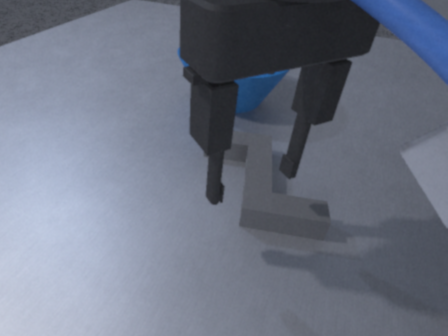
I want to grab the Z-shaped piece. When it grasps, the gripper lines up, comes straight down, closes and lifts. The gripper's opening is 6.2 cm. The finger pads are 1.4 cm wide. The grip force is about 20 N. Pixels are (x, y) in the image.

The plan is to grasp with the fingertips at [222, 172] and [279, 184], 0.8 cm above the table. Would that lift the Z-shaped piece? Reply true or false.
true
